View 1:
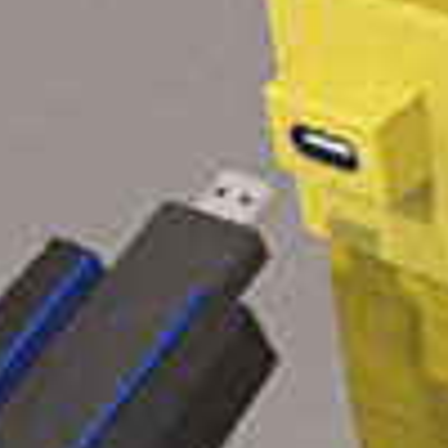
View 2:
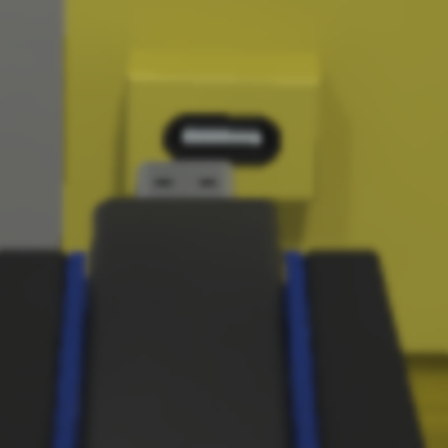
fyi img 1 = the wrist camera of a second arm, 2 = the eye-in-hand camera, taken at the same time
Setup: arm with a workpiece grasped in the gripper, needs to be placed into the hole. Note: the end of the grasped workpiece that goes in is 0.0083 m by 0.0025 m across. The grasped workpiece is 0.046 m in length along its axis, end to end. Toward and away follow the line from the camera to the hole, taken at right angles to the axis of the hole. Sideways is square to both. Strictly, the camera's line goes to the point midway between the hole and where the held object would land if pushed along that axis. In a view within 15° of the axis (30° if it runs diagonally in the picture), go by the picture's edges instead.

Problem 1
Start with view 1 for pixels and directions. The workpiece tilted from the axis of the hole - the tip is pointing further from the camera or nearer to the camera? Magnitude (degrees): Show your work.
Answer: If it were straight, the workpiece would be seen about 55° from end-on
It's seen about 66° from end-on
Its rear end leans 66 - 55 = 11° further from the camera, so its tip points nearer to the camera
Final answer: 11° nearer
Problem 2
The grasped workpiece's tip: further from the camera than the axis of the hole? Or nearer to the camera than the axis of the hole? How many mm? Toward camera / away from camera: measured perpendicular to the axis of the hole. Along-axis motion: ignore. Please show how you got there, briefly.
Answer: View 1: tip at [253, 182], hole at [324, 148]
View 2: tip at [185, 172], hole at [222, 139]
Let g be the gap along the axis, d the offset away from view 1's camera, and s the offset downward in view 1
s ≈ -1.9 mm
In view 1 it looks 8.8 mm out along the axis: 0.8 g + 0.59 d = 8.8
In view 2 it looks -2.9 mm across the axis (right is positive): -0.72 d + 0.7 s = -2.9
Solving: g = 9.4 mm, d = 2.2 mm
Final answer: 2.2 mm further
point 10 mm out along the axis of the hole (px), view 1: [267, 191]
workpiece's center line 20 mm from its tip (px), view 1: [152, 312]
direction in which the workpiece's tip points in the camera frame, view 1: [0.52, -0.73, 0.45]
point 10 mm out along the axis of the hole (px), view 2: [220, 174]
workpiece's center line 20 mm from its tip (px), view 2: [185, 322]
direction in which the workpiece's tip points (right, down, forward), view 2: [0.00, -0.44, 0.90]
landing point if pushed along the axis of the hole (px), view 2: [189, 140]
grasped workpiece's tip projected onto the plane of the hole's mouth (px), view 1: [305, 142]
